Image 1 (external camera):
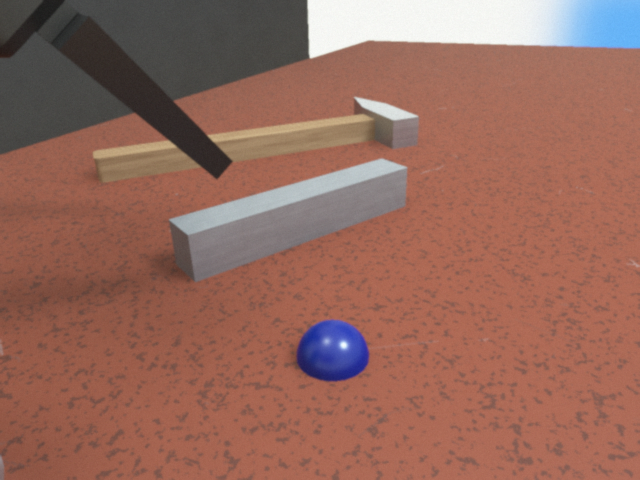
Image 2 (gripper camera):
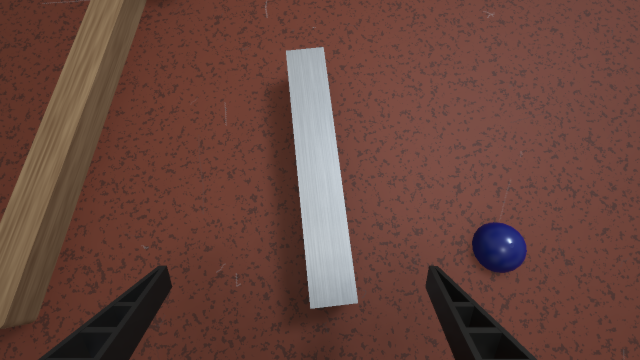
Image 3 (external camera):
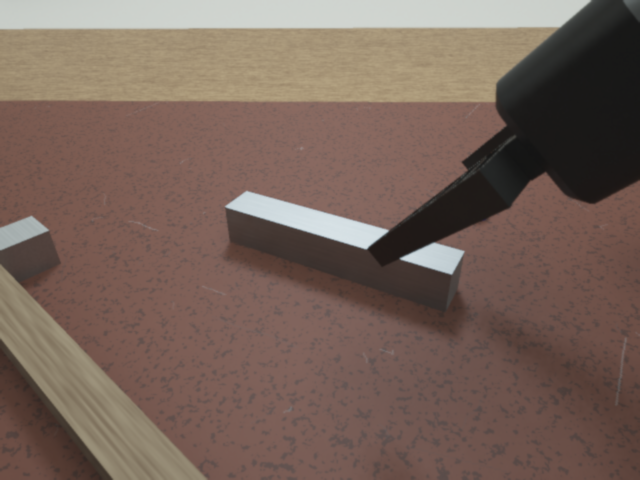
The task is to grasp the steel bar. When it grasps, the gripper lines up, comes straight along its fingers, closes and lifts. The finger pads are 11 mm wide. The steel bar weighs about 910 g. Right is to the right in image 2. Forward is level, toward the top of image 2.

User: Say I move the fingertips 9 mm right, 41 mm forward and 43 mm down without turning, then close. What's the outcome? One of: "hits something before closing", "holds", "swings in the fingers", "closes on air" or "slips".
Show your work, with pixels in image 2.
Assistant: Open fingertips: (229, 200) and (411, 200)
Their height above the table: 27 mm
Way in: clear.
The fingers overlap it by 8 mm from their tips.
Width at the pads: 26 mm
Once gripped, the pads press on it about 5° from head-on.
Weight: about 910 g
Center of mass: (318, 169)
That's more twist than the pads can resist.
Answer: swings in the fingers
